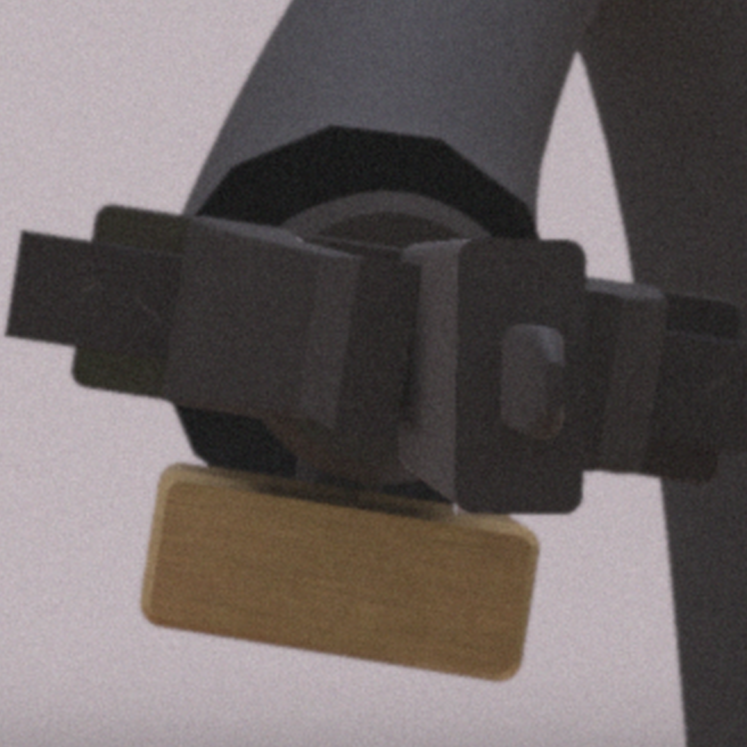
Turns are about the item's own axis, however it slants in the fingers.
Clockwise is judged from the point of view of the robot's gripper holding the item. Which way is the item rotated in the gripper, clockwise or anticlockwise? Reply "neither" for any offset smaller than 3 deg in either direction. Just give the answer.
clockwise
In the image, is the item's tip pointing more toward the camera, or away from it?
toward
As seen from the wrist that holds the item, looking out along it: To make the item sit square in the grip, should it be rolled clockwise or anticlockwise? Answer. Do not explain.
anticlockwise
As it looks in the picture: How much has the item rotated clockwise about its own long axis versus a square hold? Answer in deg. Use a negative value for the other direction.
-8.2
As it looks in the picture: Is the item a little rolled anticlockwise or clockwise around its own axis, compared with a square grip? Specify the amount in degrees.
anticlockwise, 8.2 deg
